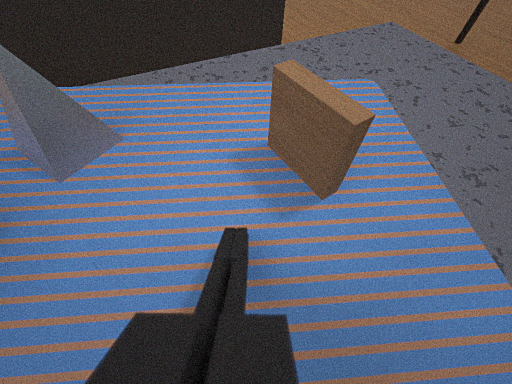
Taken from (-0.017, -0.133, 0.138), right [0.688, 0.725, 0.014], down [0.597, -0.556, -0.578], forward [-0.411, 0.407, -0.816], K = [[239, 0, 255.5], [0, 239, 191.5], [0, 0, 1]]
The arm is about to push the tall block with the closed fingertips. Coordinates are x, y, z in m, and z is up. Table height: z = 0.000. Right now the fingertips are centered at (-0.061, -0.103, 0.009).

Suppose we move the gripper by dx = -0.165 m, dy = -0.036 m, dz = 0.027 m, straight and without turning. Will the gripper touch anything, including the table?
Yes.
